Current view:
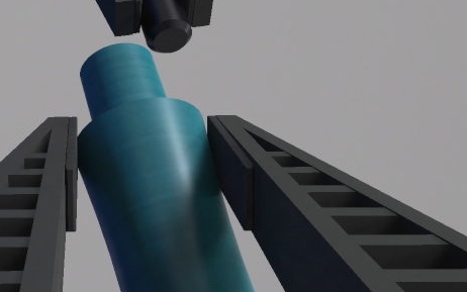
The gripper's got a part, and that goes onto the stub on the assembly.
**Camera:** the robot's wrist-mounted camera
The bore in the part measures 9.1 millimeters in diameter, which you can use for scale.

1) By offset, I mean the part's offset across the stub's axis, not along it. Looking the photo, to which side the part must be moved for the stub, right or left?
Right
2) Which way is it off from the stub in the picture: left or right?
Left
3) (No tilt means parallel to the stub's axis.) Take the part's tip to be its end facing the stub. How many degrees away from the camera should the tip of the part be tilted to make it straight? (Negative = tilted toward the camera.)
4°
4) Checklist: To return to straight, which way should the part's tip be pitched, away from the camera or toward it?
The tip should be pitched 4° away from the camera.
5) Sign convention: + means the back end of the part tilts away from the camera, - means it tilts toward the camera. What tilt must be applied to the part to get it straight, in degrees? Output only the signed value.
-4
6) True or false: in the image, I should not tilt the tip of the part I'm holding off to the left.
True
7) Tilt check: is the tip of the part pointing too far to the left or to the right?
left
